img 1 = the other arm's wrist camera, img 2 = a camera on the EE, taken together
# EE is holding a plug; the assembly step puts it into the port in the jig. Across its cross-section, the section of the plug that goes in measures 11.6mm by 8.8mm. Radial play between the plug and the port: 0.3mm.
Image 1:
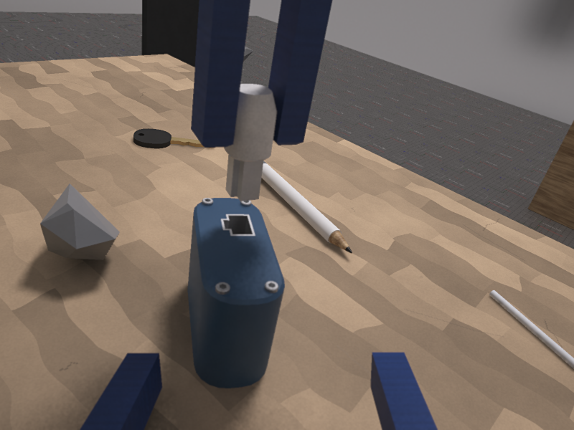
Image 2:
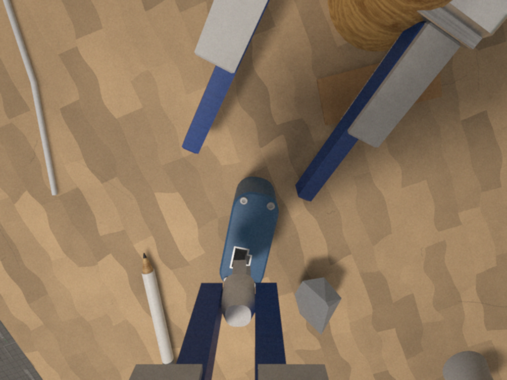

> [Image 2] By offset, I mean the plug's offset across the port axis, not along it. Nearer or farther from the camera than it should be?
nearer
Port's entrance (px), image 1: x=240, y=224
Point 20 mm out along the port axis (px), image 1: x=247, y=175
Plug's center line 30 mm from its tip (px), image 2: x=238, y=307
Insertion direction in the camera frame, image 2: [0.01, -0.26, 0.97]
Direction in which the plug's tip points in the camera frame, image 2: [-0.02, -0.28, 0.96]
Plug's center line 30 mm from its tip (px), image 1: x=251, y=107
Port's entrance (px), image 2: x=239, y=258
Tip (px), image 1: x=243, y=192
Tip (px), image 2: x=239, y=269

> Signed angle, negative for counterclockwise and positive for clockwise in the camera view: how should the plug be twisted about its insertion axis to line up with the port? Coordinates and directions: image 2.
12°

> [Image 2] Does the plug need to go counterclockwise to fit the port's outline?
No
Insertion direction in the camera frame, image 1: [-0.17, 0.84, 0.52]
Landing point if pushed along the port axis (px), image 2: x=241, y=257

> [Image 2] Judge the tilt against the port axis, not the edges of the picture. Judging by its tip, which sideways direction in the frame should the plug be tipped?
Right
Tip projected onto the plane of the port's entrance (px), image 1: x=238, y=226

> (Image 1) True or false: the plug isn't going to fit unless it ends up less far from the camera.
False

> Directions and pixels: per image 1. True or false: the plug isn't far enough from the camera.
True
